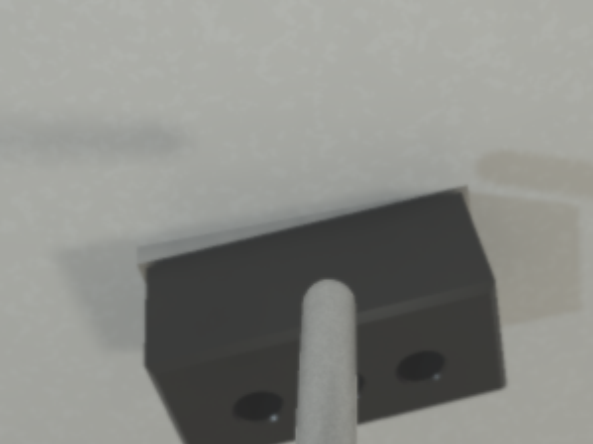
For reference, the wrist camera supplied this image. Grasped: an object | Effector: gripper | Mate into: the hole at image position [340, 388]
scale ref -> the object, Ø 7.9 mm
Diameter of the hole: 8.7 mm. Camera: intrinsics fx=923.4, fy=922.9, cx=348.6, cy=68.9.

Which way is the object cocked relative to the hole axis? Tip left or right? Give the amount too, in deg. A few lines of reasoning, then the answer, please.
Tip at [329, 286]
20 mm back along its center line: [327, 401]
If it were straight, that would be at [351, 399]
The difference has a component of 24.1 px left
At about 7.53 px/mm, that's 24.1 / 7.53 = 3.2 mm
Its back end leans asin(3.2 / 20) = 9° that way, so its tip points right
Answer: right, 9 degrees

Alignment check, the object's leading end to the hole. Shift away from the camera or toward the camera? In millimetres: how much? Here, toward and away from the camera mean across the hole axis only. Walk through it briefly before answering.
Tip at [329, 286], hole at [340, 388]
Gap along the axis ≈ 8.2 mm
Pushed straight in, it lands at [322, 247]
Its miss has a component of 141.1 px toward the camera
Scale that way ≈ 3.87 px/mm
Offset = 141.1 / 3.87 = 36.5 mm
Answer: away, 36.5 mm
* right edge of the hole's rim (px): [363, 383]
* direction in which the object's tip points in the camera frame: [0.00, -0.57, 0.82]
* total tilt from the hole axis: 9 degrees
